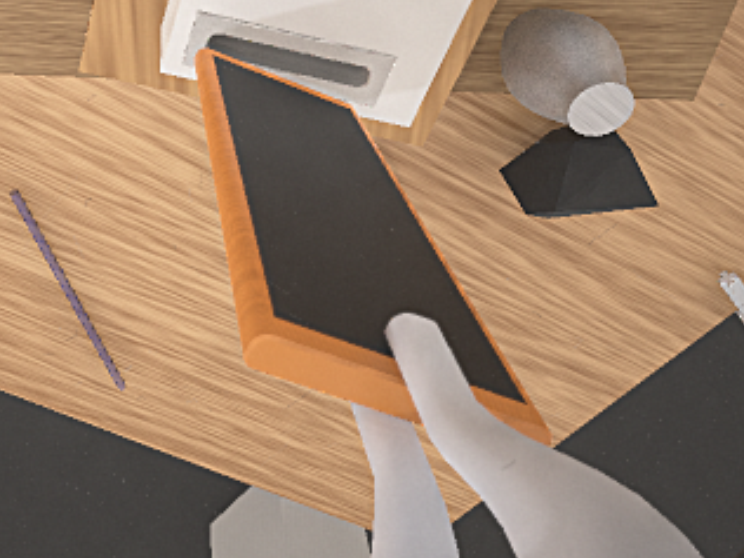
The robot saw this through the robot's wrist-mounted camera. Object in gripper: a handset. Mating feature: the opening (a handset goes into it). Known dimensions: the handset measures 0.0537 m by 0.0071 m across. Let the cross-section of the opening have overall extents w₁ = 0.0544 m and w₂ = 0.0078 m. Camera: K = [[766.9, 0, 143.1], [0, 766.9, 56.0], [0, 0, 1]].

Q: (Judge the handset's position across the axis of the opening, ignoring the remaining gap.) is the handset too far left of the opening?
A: yes
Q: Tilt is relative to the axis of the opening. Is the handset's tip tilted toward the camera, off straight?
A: No.
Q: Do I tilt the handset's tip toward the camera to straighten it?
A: Yes.
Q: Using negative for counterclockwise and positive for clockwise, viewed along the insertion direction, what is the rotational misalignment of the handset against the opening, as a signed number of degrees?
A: +9°
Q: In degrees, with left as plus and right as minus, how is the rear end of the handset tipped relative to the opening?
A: -4°
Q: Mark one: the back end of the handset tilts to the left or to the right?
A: right
